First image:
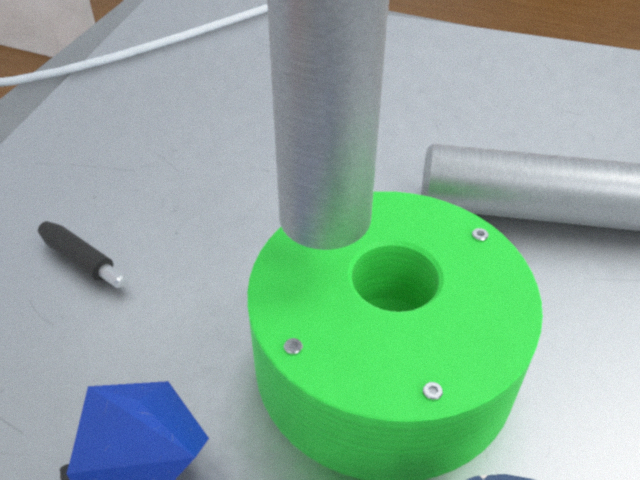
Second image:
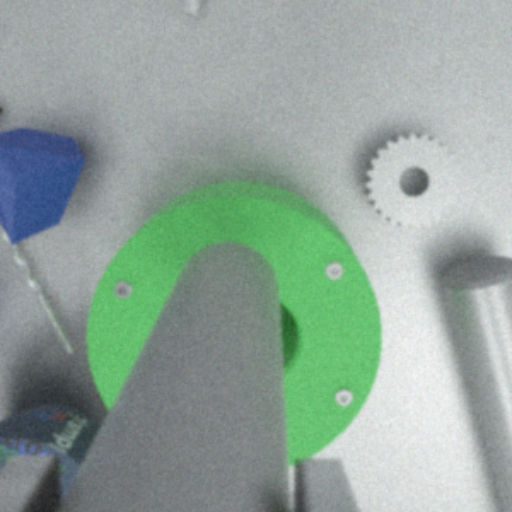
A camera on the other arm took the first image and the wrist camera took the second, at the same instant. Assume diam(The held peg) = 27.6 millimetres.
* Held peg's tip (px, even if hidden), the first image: (325, 221)
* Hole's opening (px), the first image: (395, 274)
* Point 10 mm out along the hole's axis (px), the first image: (398, 253)
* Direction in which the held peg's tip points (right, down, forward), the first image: [0.00, 0.69, 0.72]
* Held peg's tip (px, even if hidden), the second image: (228, 289)
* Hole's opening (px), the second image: (254, 338)
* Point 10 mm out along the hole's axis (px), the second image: (253, 351)
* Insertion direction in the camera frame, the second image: [-0.03, -0.19, 0.98]
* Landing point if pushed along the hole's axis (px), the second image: (232, 270)
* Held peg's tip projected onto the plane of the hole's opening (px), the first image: (324, 265)

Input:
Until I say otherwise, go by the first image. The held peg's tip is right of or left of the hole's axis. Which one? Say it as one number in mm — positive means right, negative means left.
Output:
-23

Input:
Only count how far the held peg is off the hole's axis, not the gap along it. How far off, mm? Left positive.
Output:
23 mm

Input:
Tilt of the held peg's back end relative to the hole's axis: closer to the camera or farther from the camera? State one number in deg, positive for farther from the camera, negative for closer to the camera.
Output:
0

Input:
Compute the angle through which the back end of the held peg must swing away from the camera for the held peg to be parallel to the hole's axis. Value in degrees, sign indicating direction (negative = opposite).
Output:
0

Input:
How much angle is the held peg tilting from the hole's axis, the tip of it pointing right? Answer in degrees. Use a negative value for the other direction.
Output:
0

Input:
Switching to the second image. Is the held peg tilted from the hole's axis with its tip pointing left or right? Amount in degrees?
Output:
0 degrees

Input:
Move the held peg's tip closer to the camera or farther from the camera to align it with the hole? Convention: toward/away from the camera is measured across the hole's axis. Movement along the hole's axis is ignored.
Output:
Farther

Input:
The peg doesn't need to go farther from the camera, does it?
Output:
Yes, it does.
